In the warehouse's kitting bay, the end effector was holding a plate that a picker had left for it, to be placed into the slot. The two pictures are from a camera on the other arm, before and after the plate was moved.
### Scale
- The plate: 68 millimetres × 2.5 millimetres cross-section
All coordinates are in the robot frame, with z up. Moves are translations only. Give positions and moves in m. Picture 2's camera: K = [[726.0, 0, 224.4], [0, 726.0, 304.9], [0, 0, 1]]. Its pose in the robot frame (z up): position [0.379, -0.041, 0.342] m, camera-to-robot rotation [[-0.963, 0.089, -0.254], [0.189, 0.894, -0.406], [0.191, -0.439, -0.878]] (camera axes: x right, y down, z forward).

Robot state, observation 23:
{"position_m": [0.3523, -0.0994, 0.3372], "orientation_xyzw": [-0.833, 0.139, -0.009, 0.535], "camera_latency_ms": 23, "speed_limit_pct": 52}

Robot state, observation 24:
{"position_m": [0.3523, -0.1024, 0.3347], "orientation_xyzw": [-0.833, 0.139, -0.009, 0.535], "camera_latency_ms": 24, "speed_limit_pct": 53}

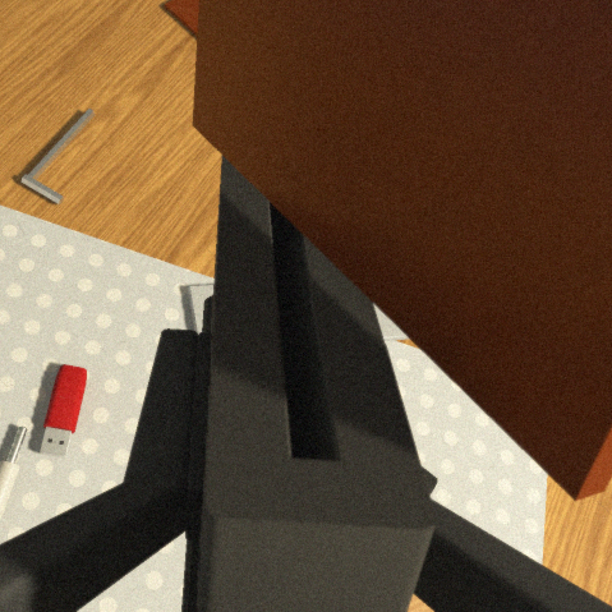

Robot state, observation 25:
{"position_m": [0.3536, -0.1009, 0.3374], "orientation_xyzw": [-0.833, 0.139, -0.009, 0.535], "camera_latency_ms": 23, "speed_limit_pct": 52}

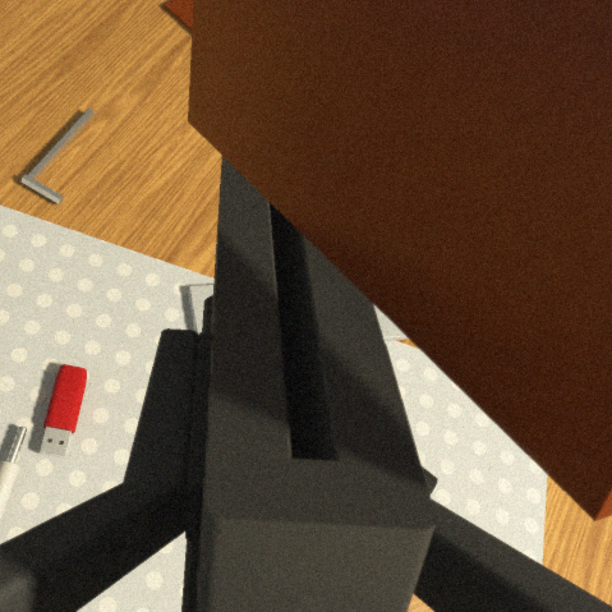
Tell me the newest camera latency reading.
23 ms

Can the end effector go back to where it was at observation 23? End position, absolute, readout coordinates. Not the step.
[0.3523, -0.0994, 0.3372]
